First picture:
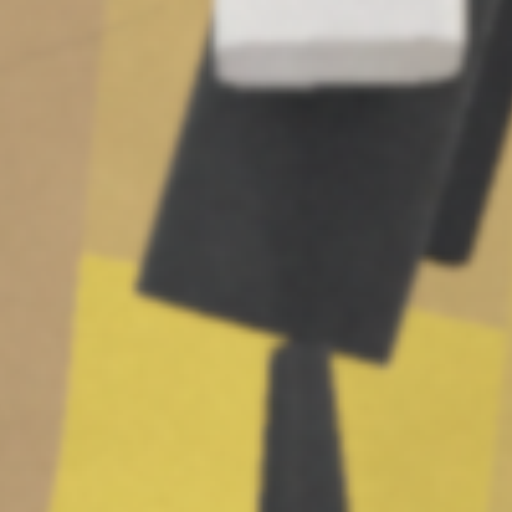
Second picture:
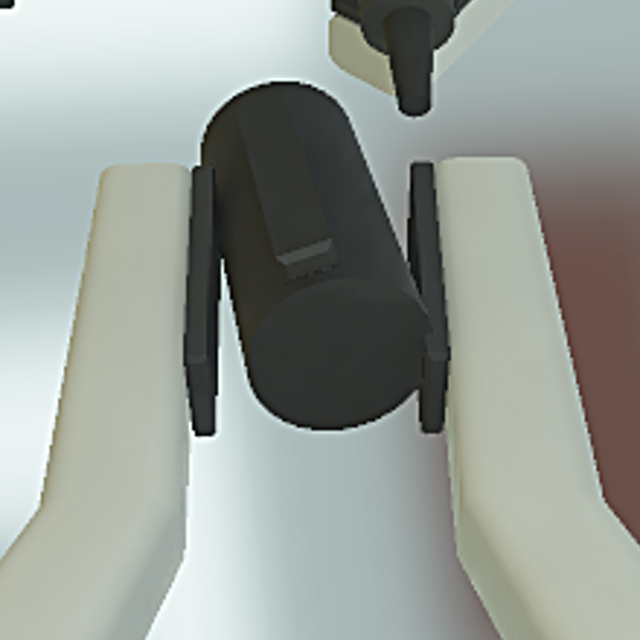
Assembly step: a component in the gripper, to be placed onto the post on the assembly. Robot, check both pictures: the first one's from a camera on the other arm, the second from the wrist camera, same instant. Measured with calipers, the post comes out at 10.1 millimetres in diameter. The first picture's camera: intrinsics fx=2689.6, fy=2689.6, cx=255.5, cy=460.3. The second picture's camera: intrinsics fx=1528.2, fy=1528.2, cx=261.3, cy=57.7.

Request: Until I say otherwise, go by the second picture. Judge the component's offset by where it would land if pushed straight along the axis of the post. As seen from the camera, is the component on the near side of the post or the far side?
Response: far
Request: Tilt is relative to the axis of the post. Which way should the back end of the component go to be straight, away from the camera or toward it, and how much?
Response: Away from the camera, 18 degrees.
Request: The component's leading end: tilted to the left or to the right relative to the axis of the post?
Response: left
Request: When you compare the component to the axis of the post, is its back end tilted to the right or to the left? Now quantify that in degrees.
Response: right, 10°
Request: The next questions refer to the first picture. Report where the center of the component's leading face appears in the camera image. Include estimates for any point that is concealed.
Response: x=260, y=331
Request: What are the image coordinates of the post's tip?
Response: x=299, y=347
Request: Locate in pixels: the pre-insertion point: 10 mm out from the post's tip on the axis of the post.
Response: x=295, y=143
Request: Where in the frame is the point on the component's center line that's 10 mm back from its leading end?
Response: x=313, y=149
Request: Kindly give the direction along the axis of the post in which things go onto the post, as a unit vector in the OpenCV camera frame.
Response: [0.02, 0.99, -0.11]
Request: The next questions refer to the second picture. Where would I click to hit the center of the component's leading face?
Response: x=277, y=147
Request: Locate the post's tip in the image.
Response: x=414, y=106
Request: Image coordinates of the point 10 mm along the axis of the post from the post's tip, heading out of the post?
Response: x=422, y=191
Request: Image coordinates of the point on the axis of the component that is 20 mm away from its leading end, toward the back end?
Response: x=316, y=275
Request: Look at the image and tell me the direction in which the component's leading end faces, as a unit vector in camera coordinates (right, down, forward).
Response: [-0.15, -0.46, 0.87]
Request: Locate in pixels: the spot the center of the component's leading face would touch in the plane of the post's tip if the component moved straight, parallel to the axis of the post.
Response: x=277, y=123
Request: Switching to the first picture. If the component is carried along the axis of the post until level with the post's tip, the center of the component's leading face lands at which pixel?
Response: x=261, y=385
